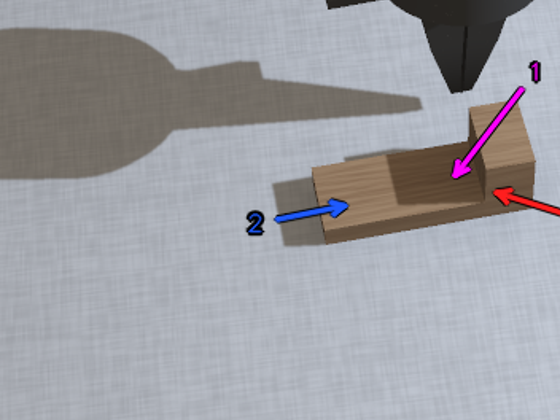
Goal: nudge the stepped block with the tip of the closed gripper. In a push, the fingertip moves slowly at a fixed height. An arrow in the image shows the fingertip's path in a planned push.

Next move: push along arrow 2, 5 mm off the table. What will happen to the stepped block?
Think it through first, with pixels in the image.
The push goes from [277, 219] to [344, 205].
In the image, it goes mostly right.
The center of mass is at [448, 175]. Projected to the push's height, it's at [448, 184].
The push's line passes through the center of mass.
Pushing right, through the center of mass, slides it with almost no turn.
Answer: It slides along with almost no turn.
